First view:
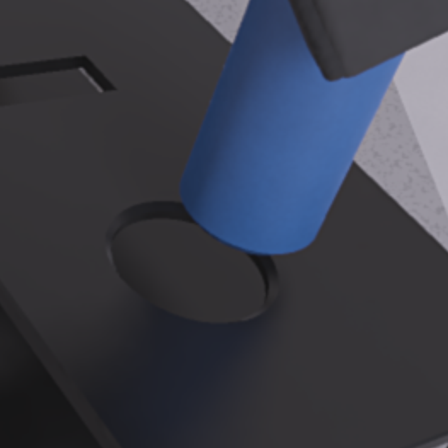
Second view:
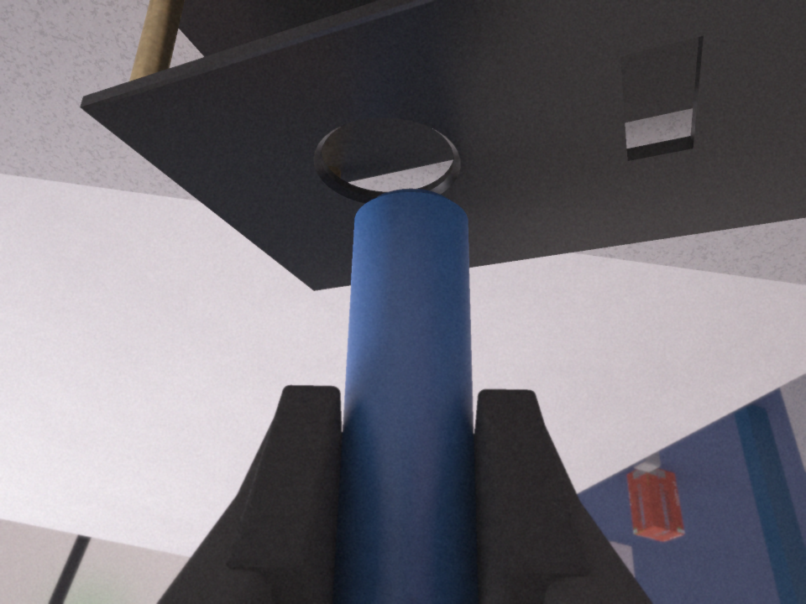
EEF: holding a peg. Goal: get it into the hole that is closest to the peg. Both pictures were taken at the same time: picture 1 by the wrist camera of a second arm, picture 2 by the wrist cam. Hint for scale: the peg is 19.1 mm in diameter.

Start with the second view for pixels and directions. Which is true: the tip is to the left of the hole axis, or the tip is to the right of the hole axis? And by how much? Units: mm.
4.2 mm right
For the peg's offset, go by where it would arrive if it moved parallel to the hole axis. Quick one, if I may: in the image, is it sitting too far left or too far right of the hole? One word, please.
right
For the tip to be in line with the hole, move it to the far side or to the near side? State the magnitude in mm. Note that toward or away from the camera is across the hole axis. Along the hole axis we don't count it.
6.8 mm to the near side
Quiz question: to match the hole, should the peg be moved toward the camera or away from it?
Toward it
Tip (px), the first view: [243, 216]
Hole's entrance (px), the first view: [192, 258]
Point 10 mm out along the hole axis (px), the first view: [217, 200]
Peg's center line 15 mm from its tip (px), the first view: [283, 124]
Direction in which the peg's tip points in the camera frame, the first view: [-0.23, 0.71, 0.67]
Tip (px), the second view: [411, 213]
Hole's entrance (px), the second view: [387, 166]
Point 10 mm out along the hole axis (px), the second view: [385, 220]
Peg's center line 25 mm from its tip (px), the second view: [409, 354]
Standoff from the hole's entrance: 4.5 mm
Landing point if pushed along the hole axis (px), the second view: [411, 191]
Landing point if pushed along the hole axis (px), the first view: [232, 241]
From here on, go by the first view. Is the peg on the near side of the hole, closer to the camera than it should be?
No
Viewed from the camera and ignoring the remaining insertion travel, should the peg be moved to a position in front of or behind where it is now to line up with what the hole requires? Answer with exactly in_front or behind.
in_front
